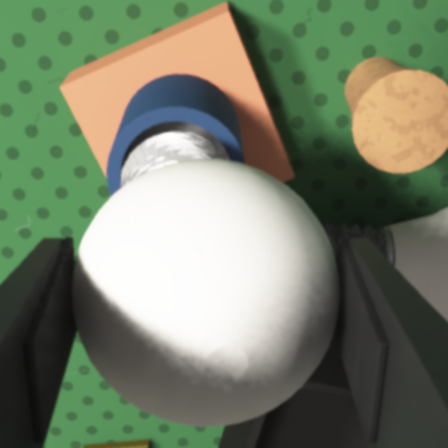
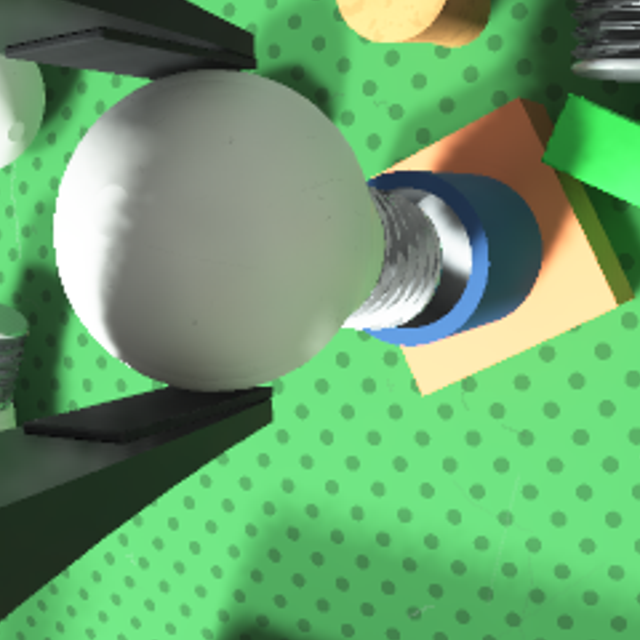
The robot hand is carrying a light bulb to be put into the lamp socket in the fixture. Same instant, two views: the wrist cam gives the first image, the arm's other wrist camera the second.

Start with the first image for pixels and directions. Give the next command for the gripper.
Tilt the light bulb's rear end 8° left, pivoting on its leading end. Move the light bulb 1.1 mm away from the camera. Then guide it straight in.
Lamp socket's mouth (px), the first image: (176, 175)
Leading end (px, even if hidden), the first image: (174, 182)
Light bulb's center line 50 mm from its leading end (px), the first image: (202, 280)
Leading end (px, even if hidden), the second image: (382, 261)
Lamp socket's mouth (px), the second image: (405, 258)
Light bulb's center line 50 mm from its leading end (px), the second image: (231, 233)
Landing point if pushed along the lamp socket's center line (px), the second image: (399, 259)
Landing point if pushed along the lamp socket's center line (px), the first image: (175, 171)
